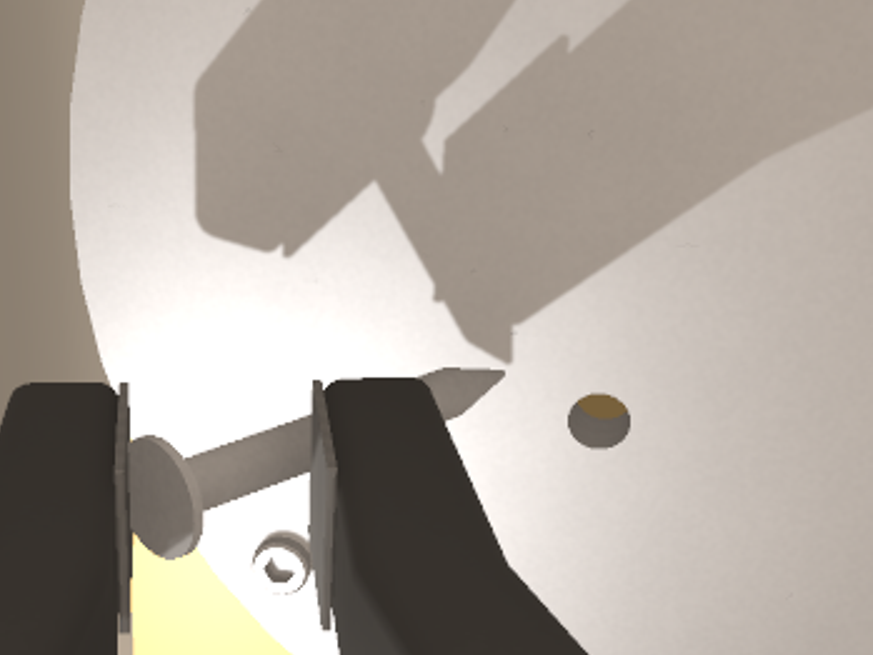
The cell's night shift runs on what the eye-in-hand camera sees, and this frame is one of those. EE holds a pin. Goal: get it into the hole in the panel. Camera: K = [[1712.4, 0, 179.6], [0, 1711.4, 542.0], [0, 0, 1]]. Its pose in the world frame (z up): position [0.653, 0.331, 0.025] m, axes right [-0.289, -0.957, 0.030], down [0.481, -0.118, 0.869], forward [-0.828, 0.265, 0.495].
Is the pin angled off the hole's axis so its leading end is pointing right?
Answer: Yes
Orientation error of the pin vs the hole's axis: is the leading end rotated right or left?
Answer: Right
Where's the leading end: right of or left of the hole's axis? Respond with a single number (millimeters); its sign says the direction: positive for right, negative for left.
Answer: -10.3
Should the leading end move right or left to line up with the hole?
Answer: Right
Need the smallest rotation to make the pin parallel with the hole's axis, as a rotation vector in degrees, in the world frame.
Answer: [0, -2, -35]
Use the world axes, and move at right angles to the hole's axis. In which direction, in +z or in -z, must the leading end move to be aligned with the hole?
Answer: +z
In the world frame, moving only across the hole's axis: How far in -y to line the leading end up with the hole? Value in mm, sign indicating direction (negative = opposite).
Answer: 9.7
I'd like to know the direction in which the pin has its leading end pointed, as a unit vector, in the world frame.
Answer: [-0.82, -0.57, 0.03]
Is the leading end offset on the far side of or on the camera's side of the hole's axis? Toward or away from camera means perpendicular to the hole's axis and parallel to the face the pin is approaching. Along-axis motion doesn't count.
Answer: Camera's side
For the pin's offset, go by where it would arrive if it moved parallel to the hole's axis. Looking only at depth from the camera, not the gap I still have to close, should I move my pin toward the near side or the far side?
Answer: Toward the far side.
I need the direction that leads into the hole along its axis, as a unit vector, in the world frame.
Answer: [-1.00, 0.00, 0.00]
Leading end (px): (502, 373)
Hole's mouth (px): (598, 421)
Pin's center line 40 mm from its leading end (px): (186, 487)
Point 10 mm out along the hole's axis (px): (589, 466)
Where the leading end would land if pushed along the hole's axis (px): (504, 368)
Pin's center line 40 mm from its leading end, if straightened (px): (435, 574)
